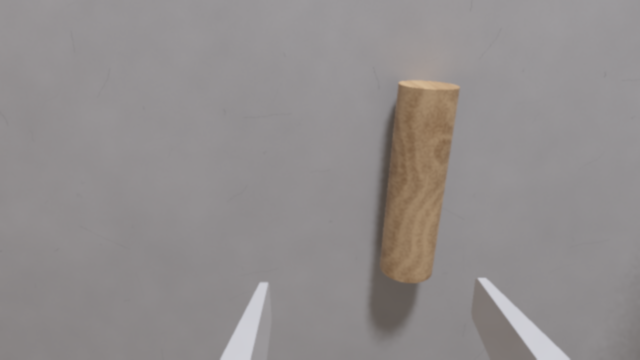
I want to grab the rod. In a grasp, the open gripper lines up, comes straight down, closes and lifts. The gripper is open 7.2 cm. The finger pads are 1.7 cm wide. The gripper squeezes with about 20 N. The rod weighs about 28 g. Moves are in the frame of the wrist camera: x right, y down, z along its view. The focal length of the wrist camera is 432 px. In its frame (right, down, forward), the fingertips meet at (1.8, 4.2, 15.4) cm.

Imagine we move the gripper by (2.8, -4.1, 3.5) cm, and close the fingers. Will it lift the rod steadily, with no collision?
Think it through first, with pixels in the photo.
Open fingertips: (343, 183) and (509, 180)
Their height above the table: 2.3 cm
Way in: clear.
The fingers overlap it by 0.2 cm from their tips.
They meet a corner or a slope.
That's too steep for friction to hold.
Answer: No.

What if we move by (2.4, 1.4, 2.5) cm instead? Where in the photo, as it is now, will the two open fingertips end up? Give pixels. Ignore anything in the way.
(335, 317) and (509, 313)

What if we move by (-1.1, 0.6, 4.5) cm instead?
(258, 286) and (415, 283)
